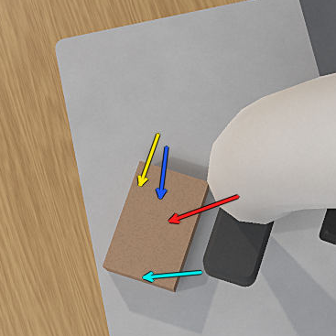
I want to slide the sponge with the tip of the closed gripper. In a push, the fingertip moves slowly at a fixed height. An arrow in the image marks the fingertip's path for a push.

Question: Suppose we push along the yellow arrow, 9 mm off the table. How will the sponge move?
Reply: It slides, and turns counterclockwise by about 10° (seen from above).
